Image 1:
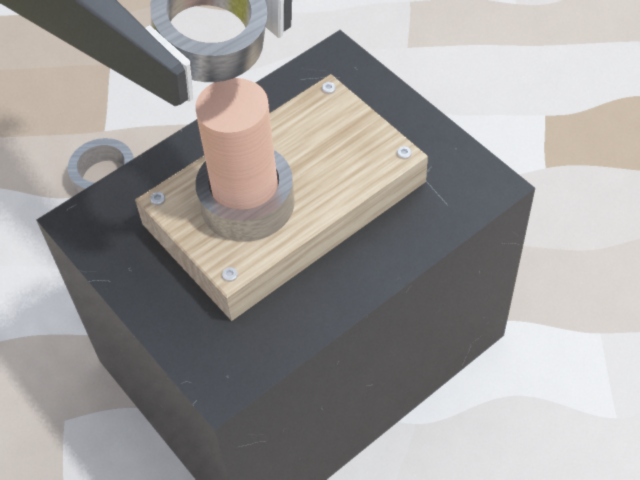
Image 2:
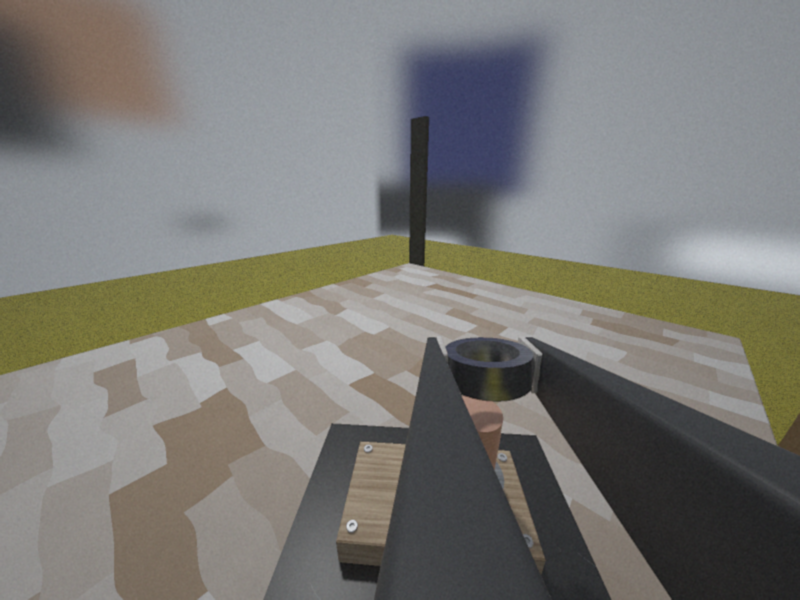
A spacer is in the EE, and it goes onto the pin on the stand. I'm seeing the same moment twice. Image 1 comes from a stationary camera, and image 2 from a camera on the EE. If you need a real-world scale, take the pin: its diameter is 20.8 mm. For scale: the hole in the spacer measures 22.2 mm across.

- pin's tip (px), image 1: (231, 104)
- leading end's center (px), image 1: (207, 37)
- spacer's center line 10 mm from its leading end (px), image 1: (208, 13)
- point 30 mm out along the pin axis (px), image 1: (219, 27)
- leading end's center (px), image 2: (486, 380)
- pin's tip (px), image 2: (477, 412)
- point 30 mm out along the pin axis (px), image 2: (485, 350)
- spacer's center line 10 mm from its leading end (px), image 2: (486, 354)
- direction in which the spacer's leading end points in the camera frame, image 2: [0.04, 0.98, 0.18]
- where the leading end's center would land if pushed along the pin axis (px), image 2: (480, 425)
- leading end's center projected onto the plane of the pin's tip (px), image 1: (217, 91)
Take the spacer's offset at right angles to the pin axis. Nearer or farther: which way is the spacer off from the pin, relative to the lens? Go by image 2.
Nearer
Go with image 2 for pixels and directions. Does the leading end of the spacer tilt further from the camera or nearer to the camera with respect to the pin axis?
nearer
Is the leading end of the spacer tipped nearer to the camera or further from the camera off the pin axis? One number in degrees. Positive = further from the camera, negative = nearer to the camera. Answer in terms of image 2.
-10
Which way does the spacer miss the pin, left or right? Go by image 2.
right
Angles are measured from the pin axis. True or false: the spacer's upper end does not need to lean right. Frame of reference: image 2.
false
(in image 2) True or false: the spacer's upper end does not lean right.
true
